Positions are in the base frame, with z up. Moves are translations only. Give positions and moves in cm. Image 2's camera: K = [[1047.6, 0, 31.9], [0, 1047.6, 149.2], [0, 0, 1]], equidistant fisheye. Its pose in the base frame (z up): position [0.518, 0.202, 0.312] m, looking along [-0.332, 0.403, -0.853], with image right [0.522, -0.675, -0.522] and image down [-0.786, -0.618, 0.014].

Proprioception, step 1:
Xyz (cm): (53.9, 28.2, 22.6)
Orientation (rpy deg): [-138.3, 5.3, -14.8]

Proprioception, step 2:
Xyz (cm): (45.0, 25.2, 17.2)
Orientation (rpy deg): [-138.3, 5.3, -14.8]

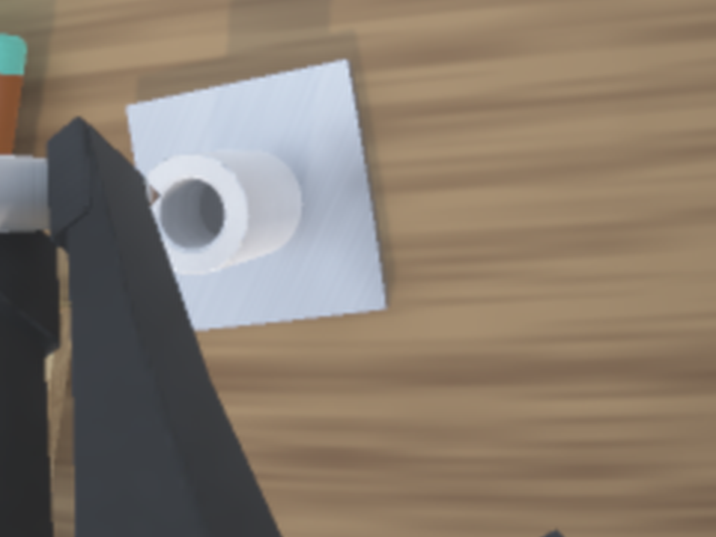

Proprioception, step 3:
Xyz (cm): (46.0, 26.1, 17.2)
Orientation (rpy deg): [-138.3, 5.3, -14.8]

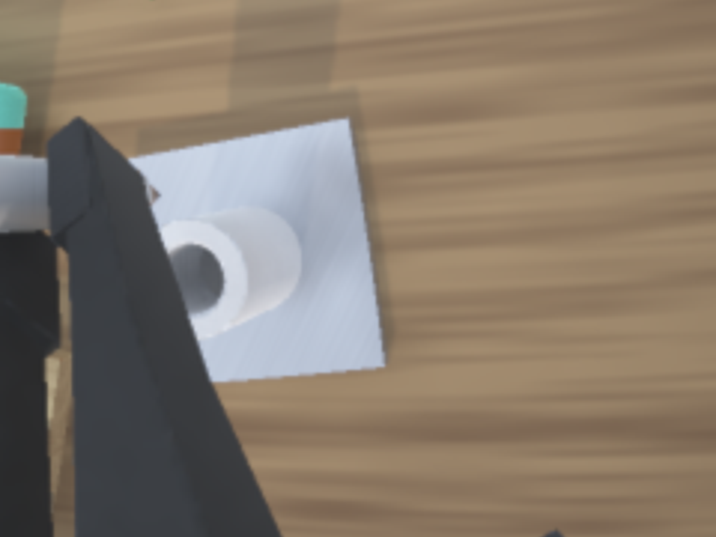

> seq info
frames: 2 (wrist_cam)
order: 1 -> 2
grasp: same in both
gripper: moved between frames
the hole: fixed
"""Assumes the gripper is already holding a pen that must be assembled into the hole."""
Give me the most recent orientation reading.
[-138.3, 5.3, -14.8]

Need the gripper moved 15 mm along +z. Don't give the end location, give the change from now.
(0.0, 0.0, 1.5)

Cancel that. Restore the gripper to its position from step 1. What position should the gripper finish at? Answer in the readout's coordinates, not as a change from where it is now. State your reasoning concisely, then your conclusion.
Now at (46.0, 26.1, 17.2)
Move by (7.9, 2.1, 5.4)
x: 46.0 + 7.9 = 53.9
y: 26.1 + 2.1 = 28.2
z: 17.2 + 5.4 = 22.6
Answer: (53.9, 28.2, 22.6)
